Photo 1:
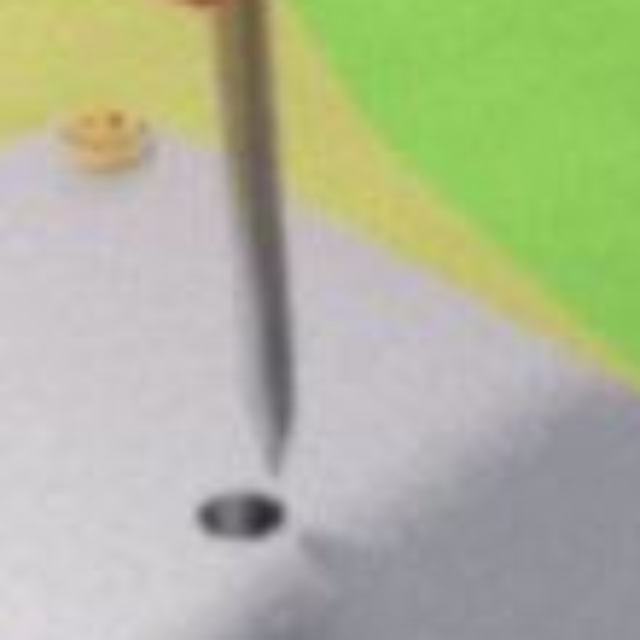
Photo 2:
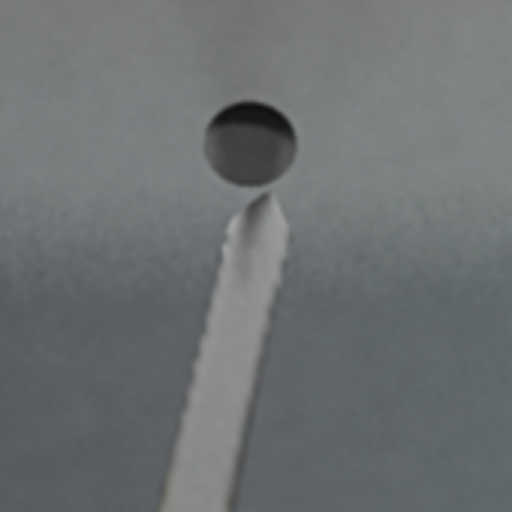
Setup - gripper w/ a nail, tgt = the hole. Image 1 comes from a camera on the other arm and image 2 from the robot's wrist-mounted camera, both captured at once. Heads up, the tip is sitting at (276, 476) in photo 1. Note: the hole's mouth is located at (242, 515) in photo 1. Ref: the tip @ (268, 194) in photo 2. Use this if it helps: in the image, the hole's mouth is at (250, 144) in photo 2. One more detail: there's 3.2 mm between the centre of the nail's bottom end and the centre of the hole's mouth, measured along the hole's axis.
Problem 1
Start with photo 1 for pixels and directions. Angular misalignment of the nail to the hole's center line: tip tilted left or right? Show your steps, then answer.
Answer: Tip at (276, 476)
30 mm back along its center line: (242, 69)
If it were straight, that would be at (268, 60)
The difference has a component of 26.3 px left
At about 16.49 px/mm, that's 26.3 / 16.49 = 1.6 mm
Its tail end leans asin(1.6 / 30) = 3° that way, so its tip points right
Answer: Right
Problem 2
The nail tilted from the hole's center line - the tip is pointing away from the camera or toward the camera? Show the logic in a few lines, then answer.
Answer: Tip at (276, 476)
30 mm back along its center line: (242, 69)
If it were straight, that would be at (268, 60)
The difference has a component of 7.3 px toward the camera
At about 7.47 px/mm, that's 7.3 / 7.47 = 1.0 mm
Its tail end leans asin(1.0 / 30) = 2° that way, so its tip points away from the camera
Answer: Away
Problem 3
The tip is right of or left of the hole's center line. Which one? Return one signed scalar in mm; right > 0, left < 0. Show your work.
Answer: Tip at (276, 476), hole at (242, 515)
Gap along the axis ≈ 3.2 mm
Pushed straight in, it lands at (277, 516)
Its miss has a component of 34.9 px right
Scale that way ≈ 15.14 px/mm
Offset = 34.9 / 15.14 = 2.3 mm
Answer: 2.3
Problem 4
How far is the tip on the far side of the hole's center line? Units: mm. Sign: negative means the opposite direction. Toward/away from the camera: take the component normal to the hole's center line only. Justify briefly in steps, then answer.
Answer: Photo 1: tip at (276, 476), hole at (242, 515)
Photo 2: tip at (268, 194), hole at (250, 144)
Let g be the gap along the axis, d the offset away from photo 1's camera, and s the offset to the right in photo 1
s ≈ 2.3 mm
In photo 1 it looks 2.5 mm out along the axis: 0.83 g + 0.55 d = 2.5
In photo 2 it looks 3.0 mm out along the axis: 0.43 g - 0.66 d + 0.62 s = 3.0
Solving: g = 3.2 mm, d = -0.3 mm
Answer: -0.3
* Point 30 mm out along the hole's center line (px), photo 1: (232, 107)
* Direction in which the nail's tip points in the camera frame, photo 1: [0.08, 0.79, 0.61]
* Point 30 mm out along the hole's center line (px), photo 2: (220, 402)
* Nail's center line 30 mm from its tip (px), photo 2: (207, 460)
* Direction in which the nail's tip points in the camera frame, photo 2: [0.05, -0.22, 0.97]
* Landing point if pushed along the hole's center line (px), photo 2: (270, 171)
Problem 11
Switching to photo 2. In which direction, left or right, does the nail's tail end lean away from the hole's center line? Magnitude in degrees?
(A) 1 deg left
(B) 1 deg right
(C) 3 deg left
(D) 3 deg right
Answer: C
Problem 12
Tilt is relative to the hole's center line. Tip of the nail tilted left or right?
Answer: Right
